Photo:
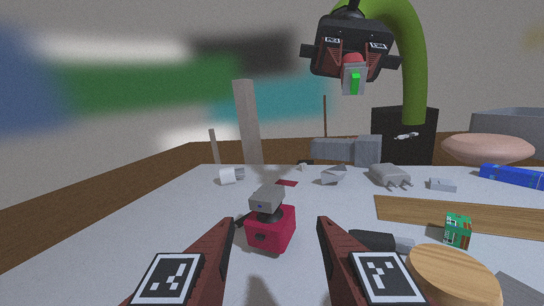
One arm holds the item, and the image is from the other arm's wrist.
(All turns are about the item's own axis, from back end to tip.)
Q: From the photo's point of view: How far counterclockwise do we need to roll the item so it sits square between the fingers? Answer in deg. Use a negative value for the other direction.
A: -12
